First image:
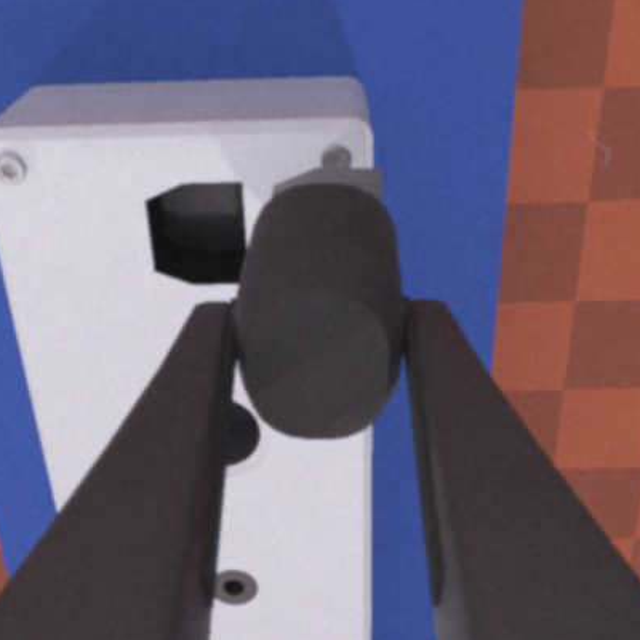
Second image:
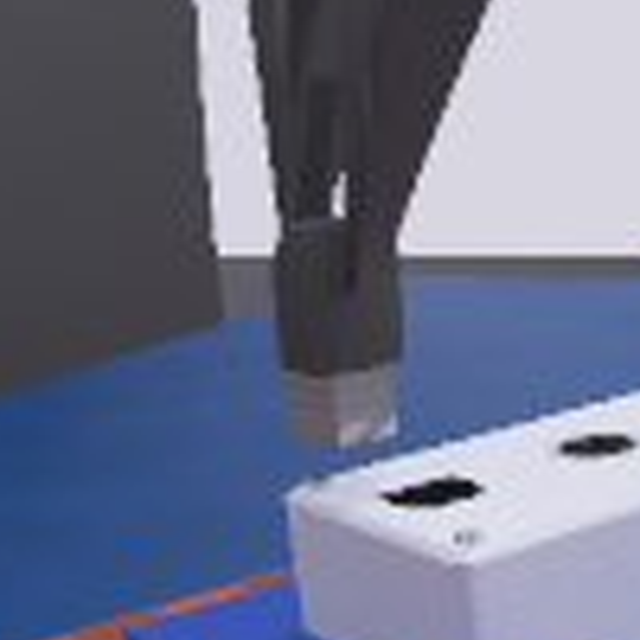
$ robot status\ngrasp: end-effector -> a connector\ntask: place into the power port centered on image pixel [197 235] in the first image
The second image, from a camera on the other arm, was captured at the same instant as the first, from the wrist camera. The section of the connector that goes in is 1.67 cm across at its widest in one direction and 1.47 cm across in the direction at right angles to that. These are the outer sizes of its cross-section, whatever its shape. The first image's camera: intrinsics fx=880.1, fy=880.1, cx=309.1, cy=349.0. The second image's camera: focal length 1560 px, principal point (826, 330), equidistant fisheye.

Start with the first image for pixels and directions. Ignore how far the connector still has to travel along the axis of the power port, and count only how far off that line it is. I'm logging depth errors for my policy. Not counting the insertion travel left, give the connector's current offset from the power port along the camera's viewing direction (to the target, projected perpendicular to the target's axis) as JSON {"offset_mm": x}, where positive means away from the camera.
{"offset_mm": -8.7}
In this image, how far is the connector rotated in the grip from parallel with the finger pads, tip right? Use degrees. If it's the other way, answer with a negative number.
2
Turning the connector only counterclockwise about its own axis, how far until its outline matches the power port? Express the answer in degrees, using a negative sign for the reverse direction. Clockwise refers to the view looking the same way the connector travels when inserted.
1
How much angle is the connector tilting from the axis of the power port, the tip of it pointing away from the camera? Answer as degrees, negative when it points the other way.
-1
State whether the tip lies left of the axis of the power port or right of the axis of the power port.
Right
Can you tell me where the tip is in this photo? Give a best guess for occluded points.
(327, 223)
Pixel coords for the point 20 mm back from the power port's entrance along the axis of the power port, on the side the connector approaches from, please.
(179, 294)
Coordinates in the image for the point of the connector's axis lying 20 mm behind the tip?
(322, 288)
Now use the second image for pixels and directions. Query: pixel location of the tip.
(348, 434)
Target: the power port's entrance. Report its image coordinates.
(435, 493)
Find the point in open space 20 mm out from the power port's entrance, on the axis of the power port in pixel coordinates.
(423, 380)
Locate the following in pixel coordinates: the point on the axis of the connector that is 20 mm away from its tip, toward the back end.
(339, 325)
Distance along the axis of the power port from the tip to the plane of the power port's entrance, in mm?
8.5 mm
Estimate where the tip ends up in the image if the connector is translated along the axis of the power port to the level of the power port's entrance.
(353, 479)
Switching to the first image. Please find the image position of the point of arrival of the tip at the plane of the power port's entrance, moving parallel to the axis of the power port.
(326, 202)
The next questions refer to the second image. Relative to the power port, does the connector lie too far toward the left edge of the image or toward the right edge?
It lies too far toward the left edge.
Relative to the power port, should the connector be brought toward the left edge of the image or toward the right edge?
It should be brought toward the right edge.
